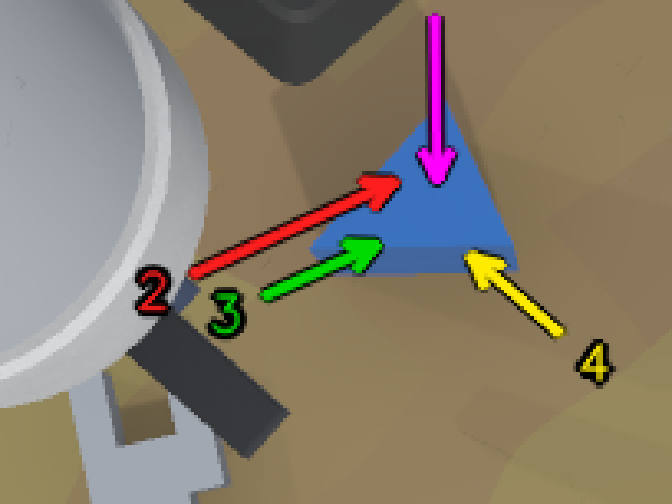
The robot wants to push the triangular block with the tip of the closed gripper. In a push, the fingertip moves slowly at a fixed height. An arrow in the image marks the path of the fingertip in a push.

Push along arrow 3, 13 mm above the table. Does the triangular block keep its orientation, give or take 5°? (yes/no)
yes
